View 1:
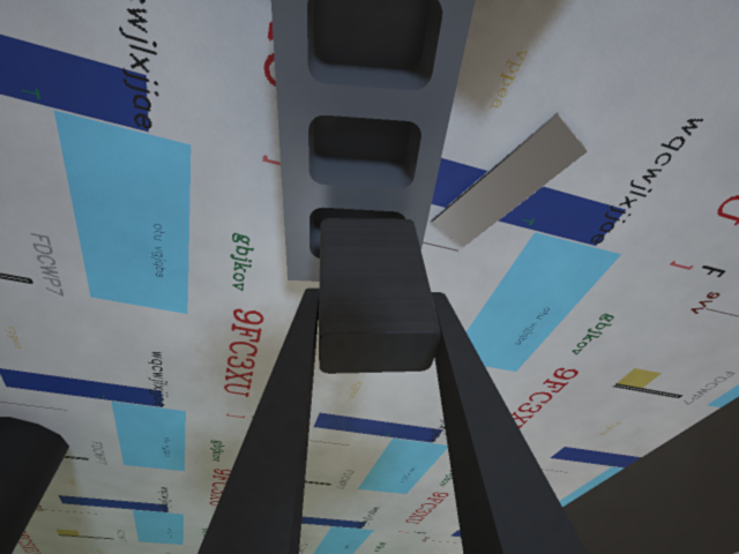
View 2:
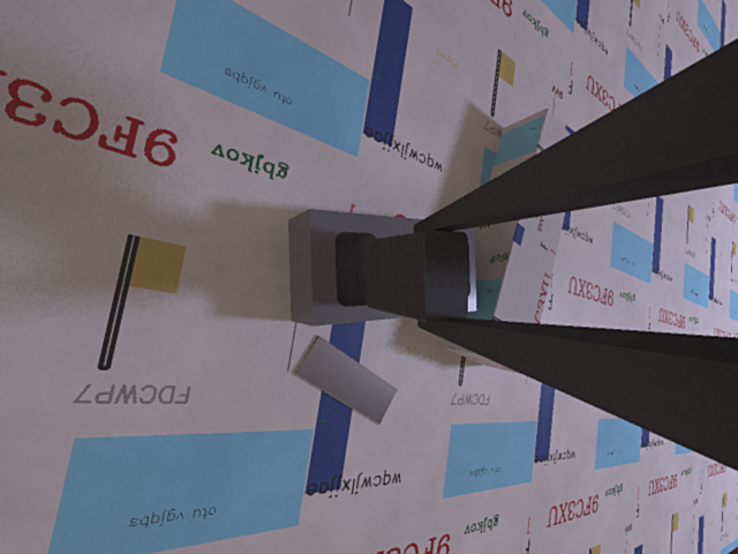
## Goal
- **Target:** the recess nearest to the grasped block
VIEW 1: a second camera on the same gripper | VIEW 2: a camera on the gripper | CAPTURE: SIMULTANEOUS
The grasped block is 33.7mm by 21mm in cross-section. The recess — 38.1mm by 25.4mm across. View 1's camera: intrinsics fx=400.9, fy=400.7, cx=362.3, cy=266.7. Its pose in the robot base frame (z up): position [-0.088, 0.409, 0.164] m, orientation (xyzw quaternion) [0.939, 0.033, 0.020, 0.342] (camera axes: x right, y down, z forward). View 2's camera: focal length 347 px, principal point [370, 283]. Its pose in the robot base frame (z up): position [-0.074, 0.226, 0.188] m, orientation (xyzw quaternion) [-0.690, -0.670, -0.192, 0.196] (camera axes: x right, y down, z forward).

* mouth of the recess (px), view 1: [356, 236]
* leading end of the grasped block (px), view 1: [366, 240]
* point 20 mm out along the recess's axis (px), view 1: [357, 268]
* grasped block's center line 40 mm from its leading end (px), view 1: [376, 329]
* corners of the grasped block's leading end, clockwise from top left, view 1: [320, 217], [416, 218], [407, 260], [320, 260]
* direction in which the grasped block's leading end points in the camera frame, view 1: [-0.06, -0.71, 0.70]
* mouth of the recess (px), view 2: [358, 269]
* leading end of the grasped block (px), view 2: [384, 273]
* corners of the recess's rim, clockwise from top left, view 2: [334, 230], [377, 233], [379, 304], [336, 307]
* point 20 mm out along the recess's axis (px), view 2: [379, 267]
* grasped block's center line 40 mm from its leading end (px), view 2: [433, 275]
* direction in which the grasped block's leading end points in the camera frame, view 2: [-0.45, -0.05, 0.89]
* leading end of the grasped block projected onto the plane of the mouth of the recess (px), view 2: [370, 274]
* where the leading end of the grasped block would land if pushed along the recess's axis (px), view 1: [365, 220]
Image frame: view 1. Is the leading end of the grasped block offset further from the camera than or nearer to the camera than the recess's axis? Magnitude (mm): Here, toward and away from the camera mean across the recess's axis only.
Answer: nearer, 7.4 mm
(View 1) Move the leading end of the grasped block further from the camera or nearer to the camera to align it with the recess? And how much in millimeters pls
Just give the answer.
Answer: further, 7.4 mm
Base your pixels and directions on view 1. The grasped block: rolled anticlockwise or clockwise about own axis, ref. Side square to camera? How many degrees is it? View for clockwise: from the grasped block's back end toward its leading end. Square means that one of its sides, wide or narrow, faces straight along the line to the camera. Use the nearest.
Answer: clockwise, 9 degrees
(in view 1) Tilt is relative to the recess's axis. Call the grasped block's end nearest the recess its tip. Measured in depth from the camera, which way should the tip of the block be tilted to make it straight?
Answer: Away from the camera
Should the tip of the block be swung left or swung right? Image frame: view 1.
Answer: It should be swung right.
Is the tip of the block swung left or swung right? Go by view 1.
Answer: It's swung left.
